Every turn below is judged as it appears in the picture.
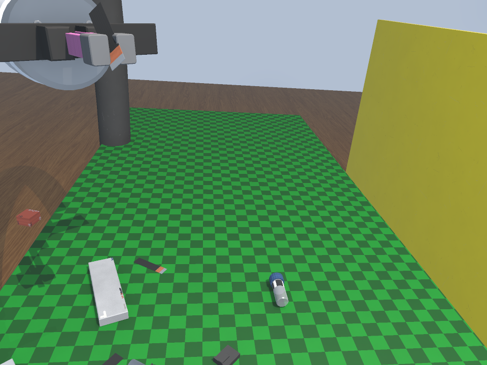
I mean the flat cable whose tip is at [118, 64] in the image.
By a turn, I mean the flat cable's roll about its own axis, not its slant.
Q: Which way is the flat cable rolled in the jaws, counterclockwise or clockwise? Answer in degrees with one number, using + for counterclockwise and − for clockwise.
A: -32

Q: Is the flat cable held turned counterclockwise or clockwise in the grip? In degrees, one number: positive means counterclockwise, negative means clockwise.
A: -32
